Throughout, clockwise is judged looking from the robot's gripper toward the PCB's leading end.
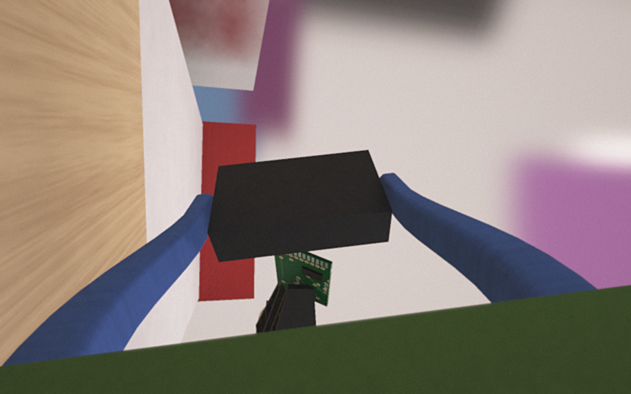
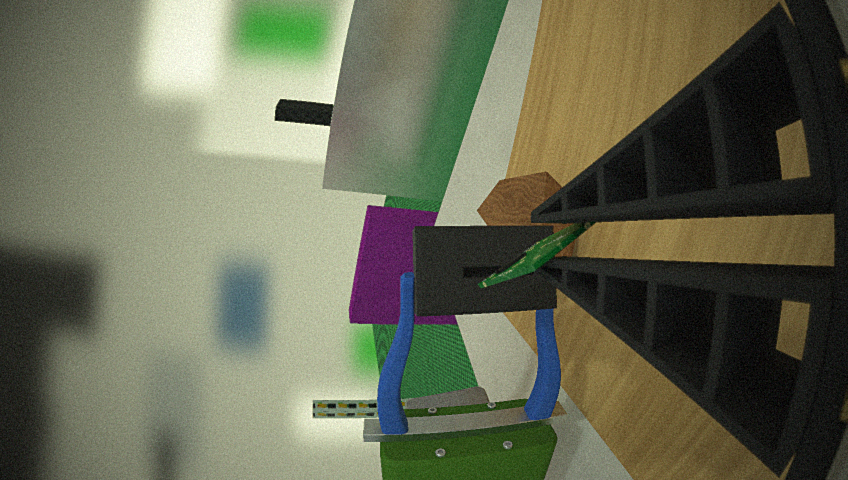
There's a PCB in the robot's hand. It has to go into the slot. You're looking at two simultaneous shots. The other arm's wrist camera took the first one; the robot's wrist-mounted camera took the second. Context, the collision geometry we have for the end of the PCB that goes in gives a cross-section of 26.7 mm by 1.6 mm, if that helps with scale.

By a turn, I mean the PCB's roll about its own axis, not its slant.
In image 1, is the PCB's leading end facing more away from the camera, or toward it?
toward
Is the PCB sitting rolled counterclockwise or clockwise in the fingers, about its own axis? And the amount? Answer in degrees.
31° counterclockwise
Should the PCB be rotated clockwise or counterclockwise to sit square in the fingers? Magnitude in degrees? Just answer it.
31° clockwise
